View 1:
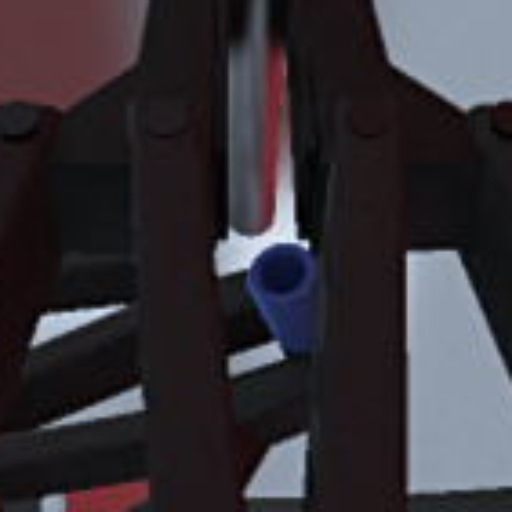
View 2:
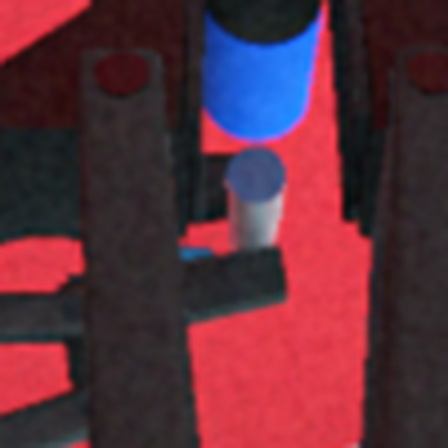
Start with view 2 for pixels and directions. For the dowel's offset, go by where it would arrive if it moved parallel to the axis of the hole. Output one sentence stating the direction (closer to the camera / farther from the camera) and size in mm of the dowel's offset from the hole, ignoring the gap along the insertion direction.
The dowel is 1.1 mm closer to the camera.
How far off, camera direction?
1.1 mm too close to the camera.
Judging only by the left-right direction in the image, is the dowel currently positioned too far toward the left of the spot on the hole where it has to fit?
No
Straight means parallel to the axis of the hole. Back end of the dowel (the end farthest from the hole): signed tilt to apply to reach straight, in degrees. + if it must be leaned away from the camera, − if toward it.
-14.7°
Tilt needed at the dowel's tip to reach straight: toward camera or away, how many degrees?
Away, 14.7°
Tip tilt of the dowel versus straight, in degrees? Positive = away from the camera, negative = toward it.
-14.7°
